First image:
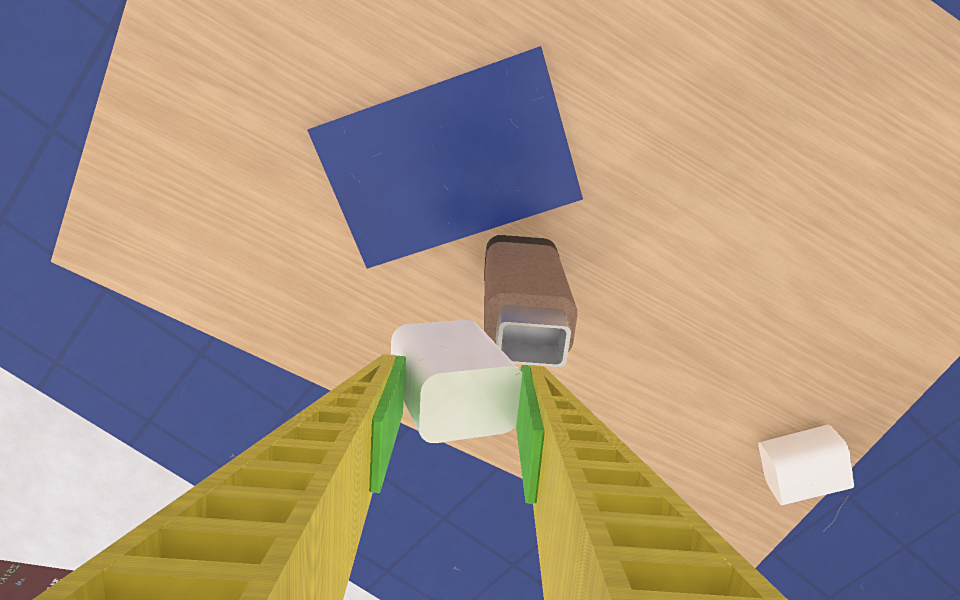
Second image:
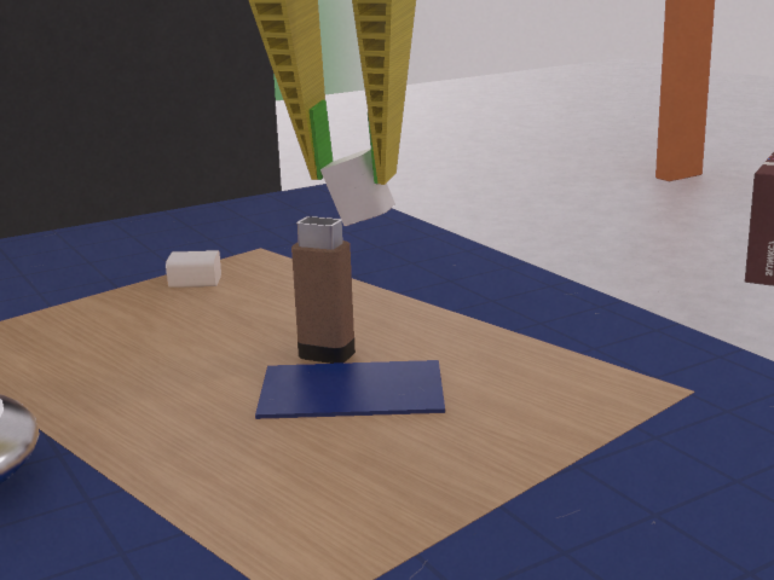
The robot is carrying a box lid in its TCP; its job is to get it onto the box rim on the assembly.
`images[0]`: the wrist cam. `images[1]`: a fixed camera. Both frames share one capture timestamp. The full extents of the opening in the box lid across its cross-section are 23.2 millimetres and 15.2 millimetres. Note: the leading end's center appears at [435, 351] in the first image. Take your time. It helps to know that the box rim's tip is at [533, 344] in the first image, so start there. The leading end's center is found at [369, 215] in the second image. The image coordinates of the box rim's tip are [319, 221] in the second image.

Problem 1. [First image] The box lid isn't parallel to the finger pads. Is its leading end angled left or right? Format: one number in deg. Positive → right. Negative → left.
-21
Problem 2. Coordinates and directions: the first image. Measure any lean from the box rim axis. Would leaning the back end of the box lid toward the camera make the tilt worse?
Yes
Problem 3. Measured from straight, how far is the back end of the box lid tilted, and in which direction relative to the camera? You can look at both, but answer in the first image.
2°, toward the camera
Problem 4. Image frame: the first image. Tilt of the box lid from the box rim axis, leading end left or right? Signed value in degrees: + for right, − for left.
-21
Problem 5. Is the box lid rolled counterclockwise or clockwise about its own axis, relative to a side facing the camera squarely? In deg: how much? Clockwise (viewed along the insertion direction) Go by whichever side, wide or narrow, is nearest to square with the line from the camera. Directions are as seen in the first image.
Clockwise, 34°
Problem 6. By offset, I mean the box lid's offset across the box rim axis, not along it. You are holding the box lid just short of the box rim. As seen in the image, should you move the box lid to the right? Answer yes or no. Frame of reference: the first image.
Yes
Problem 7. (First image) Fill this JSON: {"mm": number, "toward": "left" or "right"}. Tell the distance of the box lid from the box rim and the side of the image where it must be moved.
{"mm": 29.9, "toward": "right"}
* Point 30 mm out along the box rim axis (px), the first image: [541, 395]
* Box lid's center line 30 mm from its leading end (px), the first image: [468, 398]
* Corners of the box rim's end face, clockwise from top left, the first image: [499, 321], [571, 326], [565, 367], [495, 362]
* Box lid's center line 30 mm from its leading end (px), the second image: [348, 164]
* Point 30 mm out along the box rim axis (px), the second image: [316, 168]
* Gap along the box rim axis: 5.3 mm
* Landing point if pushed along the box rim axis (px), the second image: [370, 224]
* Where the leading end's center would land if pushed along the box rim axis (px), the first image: [437, 344]
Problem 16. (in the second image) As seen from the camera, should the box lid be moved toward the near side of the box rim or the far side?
far
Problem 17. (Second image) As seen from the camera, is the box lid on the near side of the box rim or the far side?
near
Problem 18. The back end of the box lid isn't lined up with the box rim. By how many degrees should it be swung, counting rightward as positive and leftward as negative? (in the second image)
+20°
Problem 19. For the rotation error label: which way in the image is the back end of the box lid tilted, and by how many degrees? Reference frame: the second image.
Left, 20°
